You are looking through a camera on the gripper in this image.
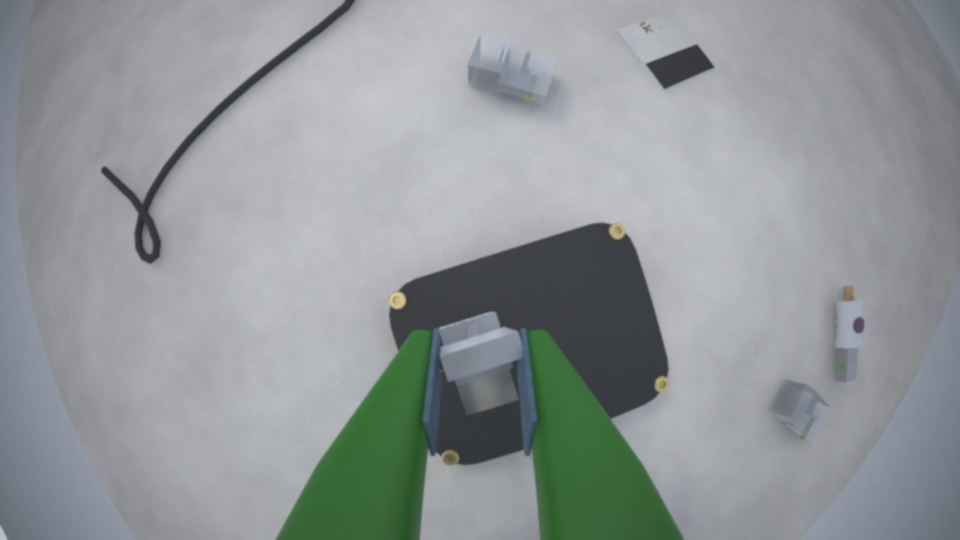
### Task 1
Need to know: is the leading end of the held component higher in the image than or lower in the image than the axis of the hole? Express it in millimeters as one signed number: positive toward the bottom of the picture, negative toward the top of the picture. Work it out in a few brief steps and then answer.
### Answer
Leading end at (472, 345), hole at (484, 383)
Gap along the axis ≈ 11.2 mm
Pushed straight in, it lands at (473, 341)
Its miss has a component of 41.9 px toward the top of the picture
Scale that way ≈ 2.82 px/mm
Offset = 41.9 / 2.82 = 14.9 mm
Answer: -14.9
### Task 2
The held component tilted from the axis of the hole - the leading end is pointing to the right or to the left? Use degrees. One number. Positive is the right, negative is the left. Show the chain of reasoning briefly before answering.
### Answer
Leading end at (472, 345)
30 mm back along its center line: (482, 355)
If it were straight, that would be at (470, 358)
The difference has a component of 11.6 px to the right
At about 4.13 px/mm, that's 11.6 / 4.13 = 2.8 mm
Its rear end leans asin(2.8 / 30) = 5° that way, so its leading end points to the left
Answer: -5
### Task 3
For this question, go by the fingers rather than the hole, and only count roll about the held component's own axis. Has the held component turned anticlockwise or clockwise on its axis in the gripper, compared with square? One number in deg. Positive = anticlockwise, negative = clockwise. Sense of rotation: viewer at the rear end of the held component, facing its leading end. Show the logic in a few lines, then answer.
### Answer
Across its leading end, its midline runs from (448, 352) to (496, 337)
Square in the fingers, that would run from (447, 345) to (498, 345)
So it's rolled about 17° anticlockwise
Answer: 17
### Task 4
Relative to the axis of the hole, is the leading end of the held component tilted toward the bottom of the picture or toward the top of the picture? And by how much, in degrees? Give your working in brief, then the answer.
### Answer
Leading end at (472, 345)
30 mm back along its center line: (482, 355)
If it were straight, that would be at (470, 358)
The difference has a component of 2.7 px toward the top of the picture
At about 4.06 px/mm, that's 2.7 / 4.06 = 0.7 mm
Its rear end leans asin(0.7 / 30) = 1° that way, so its leading end points toward the bottom of the picture
Answer: Down, 1°
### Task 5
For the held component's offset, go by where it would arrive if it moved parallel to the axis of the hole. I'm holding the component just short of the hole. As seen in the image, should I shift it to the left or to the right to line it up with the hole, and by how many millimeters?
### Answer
To the right, 3.9 mm
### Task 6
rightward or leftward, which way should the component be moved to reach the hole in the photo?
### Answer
rightward
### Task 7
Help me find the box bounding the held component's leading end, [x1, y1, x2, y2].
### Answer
[440, 313, 504, 376]
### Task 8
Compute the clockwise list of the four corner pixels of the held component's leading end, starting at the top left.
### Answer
(440, 328), (489, 313), (504, 361), (456, 376)
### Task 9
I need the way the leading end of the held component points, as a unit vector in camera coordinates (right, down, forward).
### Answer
[-0.10, 0.11, 0.99]
